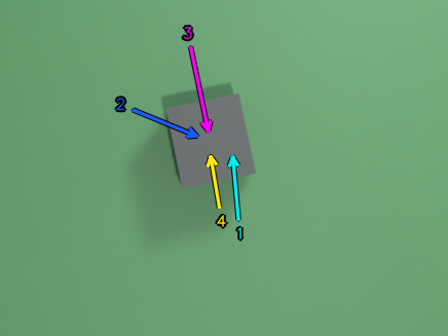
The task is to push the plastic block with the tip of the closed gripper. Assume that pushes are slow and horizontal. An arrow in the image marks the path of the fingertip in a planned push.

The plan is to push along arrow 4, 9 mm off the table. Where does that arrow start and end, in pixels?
From (219, 207) to (210, 156)

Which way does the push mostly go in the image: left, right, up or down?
up

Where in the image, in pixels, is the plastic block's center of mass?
(209, 142)

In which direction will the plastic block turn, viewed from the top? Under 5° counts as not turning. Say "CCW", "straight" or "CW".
straight
